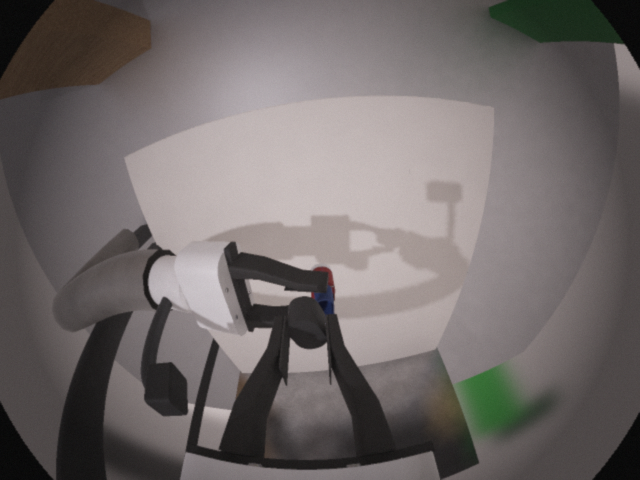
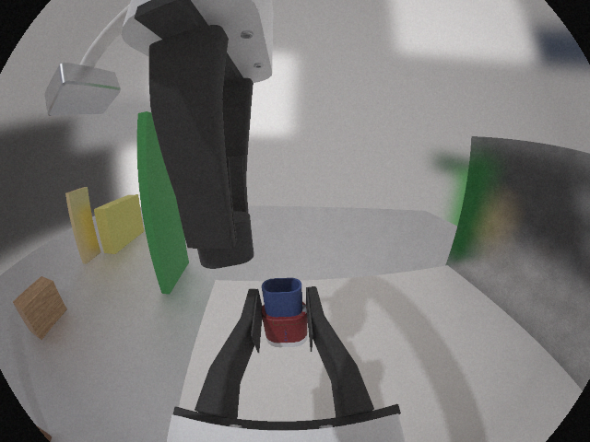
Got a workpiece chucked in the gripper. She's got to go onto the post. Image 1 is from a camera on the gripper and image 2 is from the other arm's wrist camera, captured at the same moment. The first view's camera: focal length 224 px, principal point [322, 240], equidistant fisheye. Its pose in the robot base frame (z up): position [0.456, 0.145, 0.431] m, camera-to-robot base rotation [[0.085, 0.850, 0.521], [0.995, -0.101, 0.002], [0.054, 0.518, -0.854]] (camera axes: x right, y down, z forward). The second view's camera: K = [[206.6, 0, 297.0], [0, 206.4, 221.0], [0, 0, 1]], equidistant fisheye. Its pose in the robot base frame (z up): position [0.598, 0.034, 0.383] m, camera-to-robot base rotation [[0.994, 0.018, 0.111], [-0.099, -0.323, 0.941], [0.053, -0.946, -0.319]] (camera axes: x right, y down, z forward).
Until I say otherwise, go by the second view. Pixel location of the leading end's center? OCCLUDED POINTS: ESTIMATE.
[227, 257]
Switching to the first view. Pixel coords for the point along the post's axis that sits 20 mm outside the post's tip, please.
[326, 327]
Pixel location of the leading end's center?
[307, 311]
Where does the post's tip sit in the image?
[324, 310]
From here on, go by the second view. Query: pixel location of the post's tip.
[281, 285]
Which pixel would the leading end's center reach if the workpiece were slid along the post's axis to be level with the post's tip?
[236, 298]
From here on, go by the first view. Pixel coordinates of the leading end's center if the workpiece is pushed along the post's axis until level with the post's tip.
[307, 286]
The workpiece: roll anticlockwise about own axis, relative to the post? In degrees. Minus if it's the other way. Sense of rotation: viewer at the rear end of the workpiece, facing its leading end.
22
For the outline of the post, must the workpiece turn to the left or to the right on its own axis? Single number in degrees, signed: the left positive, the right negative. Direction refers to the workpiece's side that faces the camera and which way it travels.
-22
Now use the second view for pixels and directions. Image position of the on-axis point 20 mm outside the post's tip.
[279, 257]
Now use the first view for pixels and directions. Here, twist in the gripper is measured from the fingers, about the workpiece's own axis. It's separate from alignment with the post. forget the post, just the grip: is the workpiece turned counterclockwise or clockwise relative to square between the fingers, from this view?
counterclockwise
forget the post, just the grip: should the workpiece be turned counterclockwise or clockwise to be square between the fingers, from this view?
clockwise
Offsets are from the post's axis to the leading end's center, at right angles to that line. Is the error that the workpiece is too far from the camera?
No
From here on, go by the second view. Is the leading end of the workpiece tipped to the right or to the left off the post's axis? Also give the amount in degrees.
1° left
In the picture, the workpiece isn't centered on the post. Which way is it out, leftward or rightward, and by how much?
Leftward, 29 mm
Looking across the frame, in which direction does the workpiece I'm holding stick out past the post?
To the left.
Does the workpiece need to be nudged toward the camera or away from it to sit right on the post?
Away from it
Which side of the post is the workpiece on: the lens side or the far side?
the lens side
